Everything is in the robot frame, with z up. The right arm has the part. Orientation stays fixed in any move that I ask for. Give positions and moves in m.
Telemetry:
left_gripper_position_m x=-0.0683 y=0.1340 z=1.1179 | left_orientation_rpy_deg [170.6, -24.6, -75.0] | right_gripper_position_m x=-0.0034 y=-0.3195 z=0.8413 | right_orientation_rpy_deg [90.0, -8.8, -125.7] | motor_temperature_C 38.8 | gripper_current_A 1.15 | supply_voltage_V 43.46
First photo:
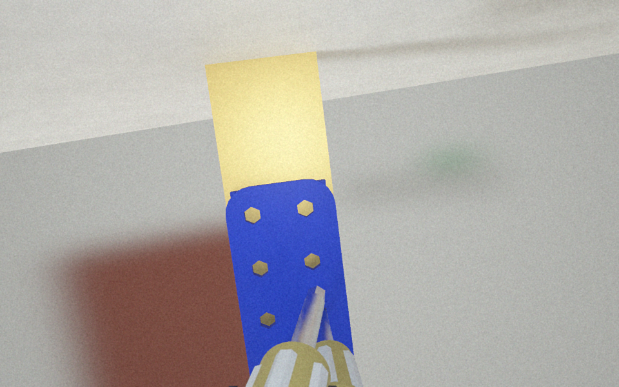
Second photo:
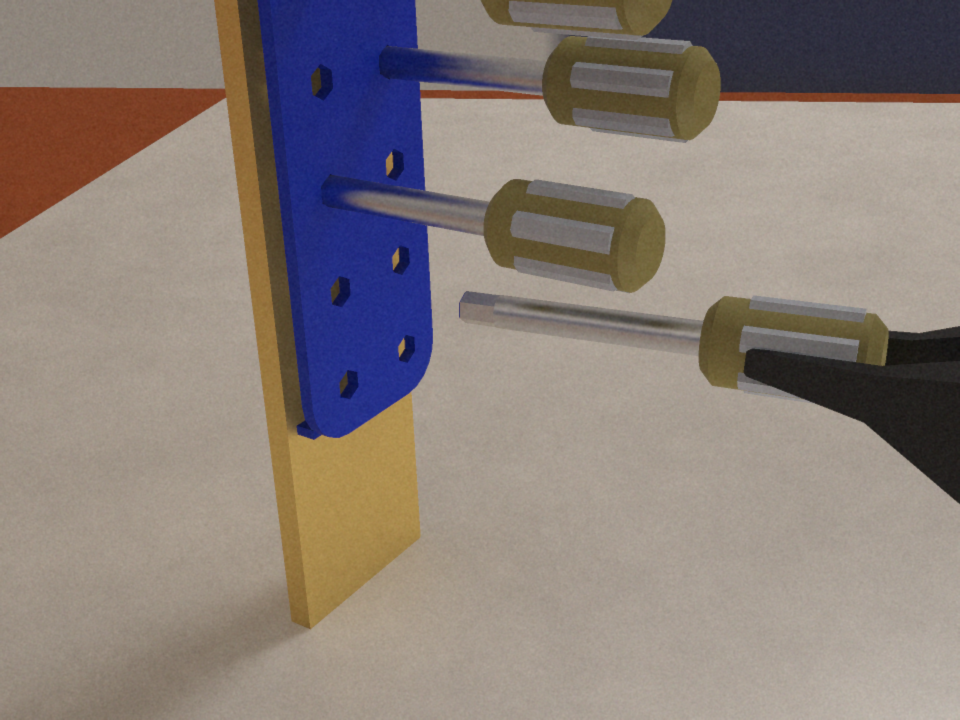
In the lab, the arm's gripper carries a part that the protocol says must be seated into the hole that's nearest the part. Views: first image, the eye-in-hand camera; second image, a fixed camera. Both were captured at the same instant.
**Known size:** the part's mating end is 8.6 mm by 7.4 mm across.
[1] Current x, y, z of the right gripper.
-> x=-0.0034 y=-0.3195 z=0.8413
